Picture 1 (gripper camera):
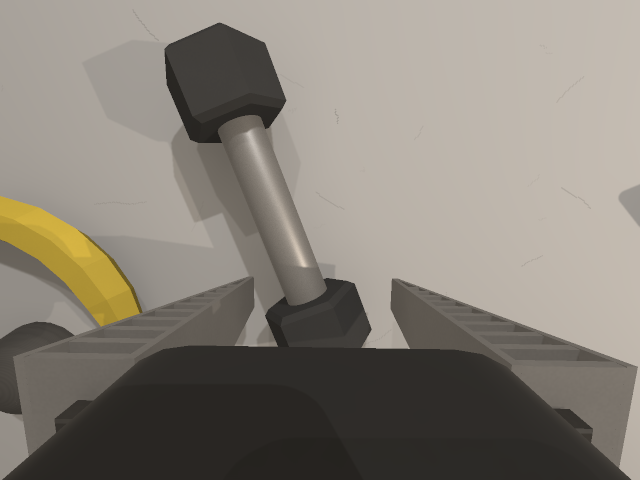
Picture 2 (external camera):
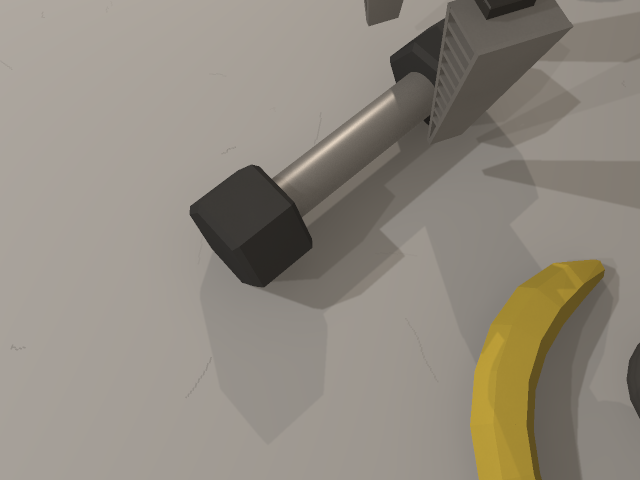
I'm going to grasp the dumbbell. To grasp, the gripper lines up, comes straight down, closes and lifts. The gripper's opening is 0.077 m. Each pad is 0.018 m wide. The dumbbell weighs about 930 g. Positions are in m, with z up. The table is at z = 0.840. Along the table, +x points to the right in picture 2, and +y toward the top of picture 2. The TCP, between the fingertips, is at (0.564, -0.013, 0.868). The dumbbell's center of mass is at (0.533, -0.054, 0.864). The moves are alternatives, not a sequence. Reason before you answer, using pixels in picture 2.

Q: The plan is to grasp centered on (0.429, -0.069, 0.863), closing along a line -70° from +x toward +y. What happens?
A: Open fingertips: (127, 110) and (166, 238)
Their height above the table: 0.023 m
Way in: clear.
Between the pads: nothing. They close 0.005 m to the side of it.
Answer: The fingers miss it, and close on air.

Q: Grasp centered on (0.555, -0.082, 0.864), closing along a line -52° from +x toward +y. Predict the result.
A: Open fingertips: (351, 142) and (454, 253)
Their height above the table: 0.024 m
Way in: a finger hits the dumbbell at (366, 120).
Answer: A finger hits the dumbbell on the way in.

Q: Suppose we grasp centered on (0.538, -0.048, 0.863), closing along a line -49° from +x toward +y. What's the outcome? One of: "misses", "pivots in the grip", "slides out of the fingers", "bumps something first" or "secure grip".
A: Open fingertips: (314, 90) and (415, 188)
Their height above the table: 0.023 m
Way in: clear.
The fingers overlap it by 0.013 m from their tips.
Width at the pads: 0.023 m
Once gripped, the pads press on it head-on.
Weight: about 930 g
Center of mass: (353, 145), 0.007 m horizontally from the middle of where it's gripped
The pads can hold that.
Answer: secure grip
